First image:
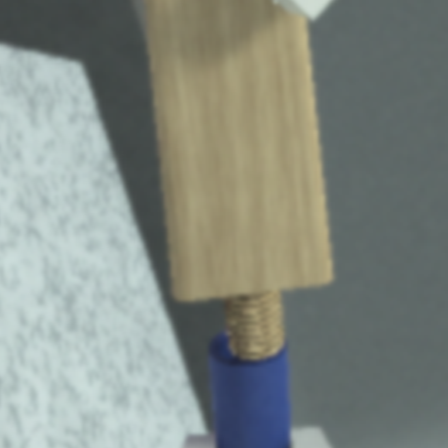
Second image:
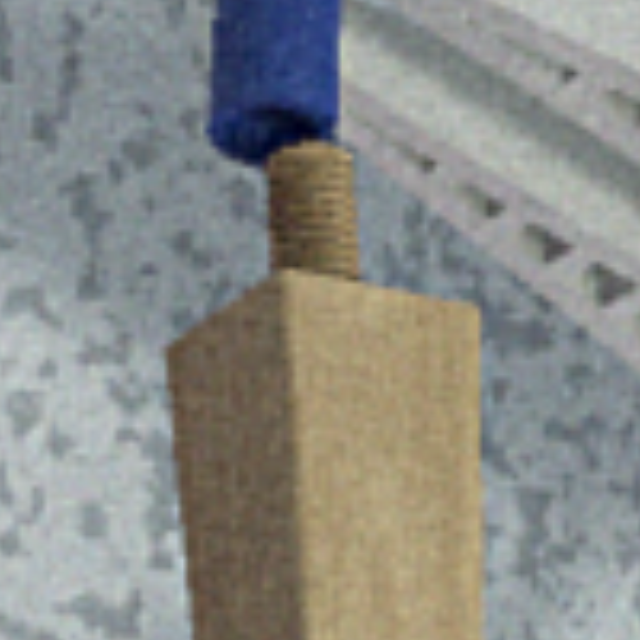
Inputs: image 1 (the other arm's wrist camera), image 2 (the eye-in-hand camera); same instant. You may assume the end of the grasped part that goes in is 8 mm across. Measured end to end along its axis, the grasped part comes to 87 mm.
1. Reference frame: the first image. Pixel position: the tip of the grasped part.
(256, 342)
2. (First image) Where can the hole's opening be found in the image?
(247, 346)
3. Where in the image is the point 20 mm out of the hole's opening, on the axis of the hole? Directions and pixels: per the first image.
(239, 217)
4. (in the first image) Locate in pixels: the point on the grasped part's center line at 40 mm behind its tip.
(229, 77)
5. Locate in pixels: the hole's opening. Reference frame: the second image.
(271, 134)
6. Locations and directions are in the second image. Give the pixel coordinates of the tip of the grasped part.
(308, 162)
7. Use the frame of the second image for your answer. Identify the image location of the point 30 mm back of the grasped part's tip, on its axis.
(328, 493)
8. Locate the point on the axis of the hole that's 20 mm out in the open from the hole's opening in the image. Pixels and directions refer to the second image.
(261, 340)
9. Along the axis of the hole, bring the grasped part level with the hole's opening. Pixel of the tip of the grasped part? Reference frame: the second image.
(309, 139)
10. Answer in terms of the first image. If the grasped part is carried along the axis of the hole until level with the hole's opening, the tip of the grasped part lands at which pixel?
(257, 356)
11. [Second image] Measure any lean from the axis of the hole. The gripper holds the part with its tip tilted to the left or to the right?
The tip is tilted to the left.
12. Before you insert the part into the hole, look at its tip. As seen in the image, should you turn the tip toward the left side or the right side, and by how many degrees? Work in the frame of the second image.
The right side, 5 degrees
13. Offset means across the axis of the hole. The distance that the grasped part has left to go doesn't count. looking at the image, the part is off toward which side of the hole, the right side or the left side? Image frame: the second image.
the right side
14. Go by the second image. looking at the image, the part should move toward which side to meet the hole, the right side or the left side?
the left side
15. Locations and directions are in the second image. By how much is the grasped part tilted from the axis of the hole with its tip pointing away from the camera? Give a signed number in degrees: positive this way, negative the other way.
-6
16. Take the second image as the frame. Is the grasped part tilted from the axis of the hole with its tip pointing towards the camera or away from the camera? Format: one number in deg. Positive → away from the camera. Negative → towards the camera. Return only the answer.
-6
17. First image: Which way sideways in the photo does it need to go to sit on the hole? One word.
left
